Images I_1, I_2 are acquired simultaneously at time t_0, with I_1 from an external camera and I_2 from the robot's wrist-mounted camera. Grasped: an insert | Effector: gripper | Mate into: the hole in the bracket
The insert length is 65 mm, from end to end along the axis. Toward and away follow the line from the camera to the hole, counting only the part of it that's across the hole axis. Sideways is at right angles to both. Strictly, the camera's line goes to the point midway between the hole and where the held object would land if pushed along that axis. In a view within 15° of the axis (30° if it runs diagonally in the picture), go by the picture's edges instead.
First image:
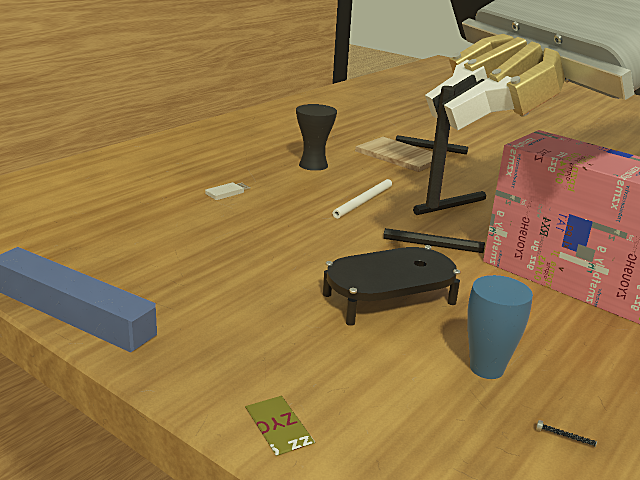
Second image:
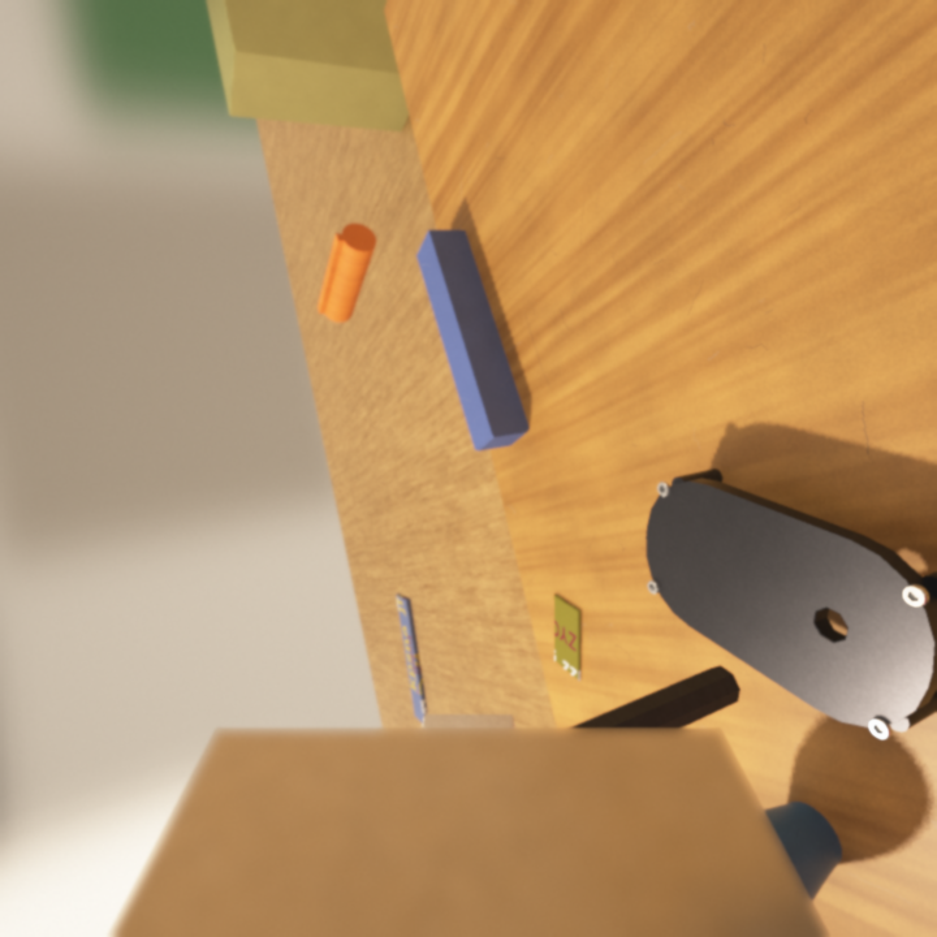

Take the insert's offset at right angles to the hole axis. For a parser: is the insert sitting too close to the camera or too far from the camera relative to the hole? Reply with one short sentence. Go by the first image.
It is too far from the camera.

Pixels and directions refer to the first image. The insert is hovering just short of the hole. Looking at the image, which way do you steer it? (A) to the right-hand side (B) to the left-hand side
B
